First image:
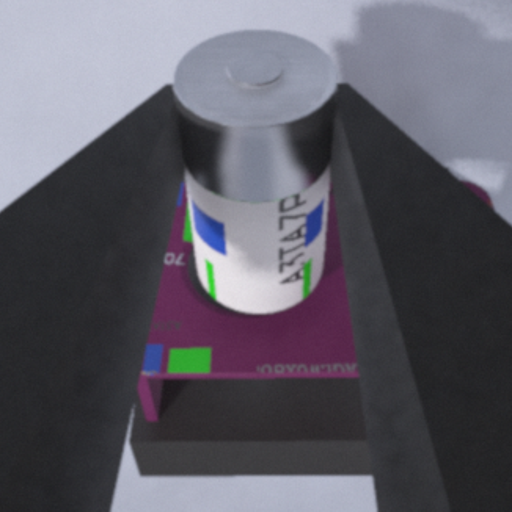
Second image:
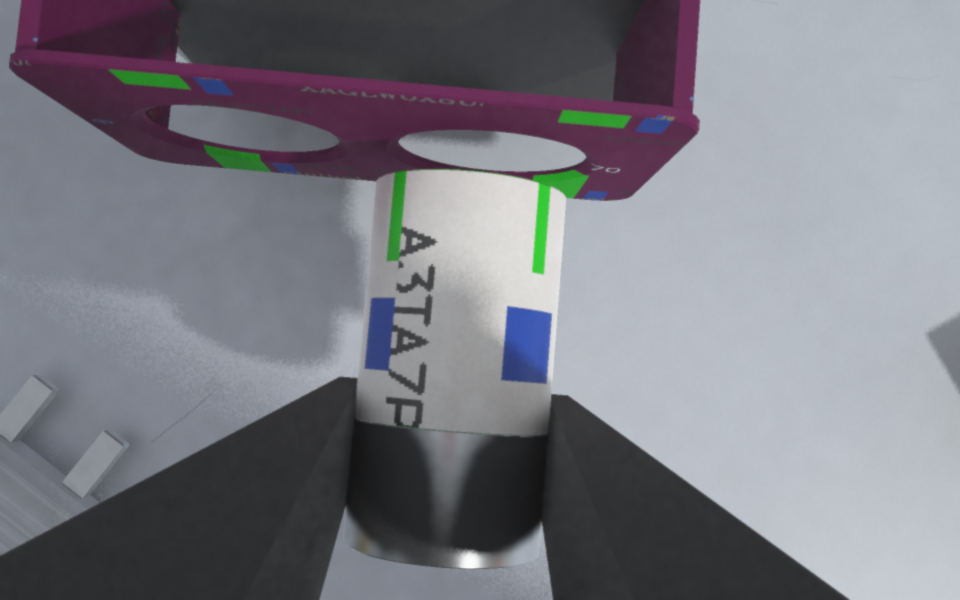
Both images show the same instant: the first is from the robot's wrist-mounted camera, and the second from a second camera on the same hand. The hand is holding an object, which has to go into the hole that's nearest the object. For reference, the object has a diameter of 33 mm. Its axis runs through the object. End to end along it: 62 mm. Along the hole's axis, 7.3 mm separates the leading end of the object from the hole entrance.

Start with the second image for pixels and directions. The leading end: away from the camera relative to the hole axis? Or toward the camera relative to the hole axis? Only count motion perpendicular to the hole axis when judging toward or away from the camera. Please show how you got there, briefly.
The second image: leading end at (471, 190), hole at (491, 159)
The first image: leading end at (260, 259), hole at (249, 258)
Let g be the gap along the axis, d the offset away from the second image's camera, and s the offset to the right in the second image
s ≈ -3.1 mm
In the second image it looks 5.7 mm out along the axis: 0.97 g + 0.23 d = 5.7
In the first image it looks -0.5 mm out along the axis: 0.62 g + 0.79 d + 0.03 s = -0.5
Solving: g = 7.4 mm, d = -6.3 mm
Final answer: Toward
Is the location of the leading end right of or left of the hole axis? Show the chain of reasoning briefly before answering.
Leading end at (471, 190), hole at (491, 159)
Gap along the axis ≈ 7.3 mm
Pushed straight in, it lands at (474, 149)
Its miss has a component of 17.6 px left
Scale that way ≈ 5.62 px/mm
Offset = 17.6 / 5.62 = 3.1 mm
Final answer: Left
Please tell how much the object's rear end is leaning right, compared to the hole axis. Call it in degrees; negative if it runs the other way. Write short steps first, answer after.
Leading end at (471, 190)
50 mm back along its center line: (446, 481)
If it were straight, that would be at (446, 480)
The difference has a component of 0.0 px right
At about 5.9 px/mm, that's 0.0 / 5.9 = 0.0 mm
Its rear end leans asin(0.0 / 50) = 0° that way
Final answer: 0
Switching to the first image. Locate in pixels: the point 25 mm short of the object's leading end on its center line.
(258, 194)
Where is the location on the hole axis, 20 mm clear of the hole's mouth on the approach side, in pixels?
(247, 209)
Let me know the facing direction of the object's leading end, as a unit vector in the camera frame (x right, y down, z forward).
[0.01, 0.74, 0.67]
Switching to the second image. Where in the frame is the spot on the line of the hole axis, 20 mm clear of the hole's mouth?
(482, 268)
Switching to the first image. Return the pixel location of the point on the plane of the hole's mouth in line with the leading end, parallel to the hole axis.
(260, 276)
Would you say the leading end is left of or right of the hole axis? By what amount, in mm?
Right, 2.9 mm
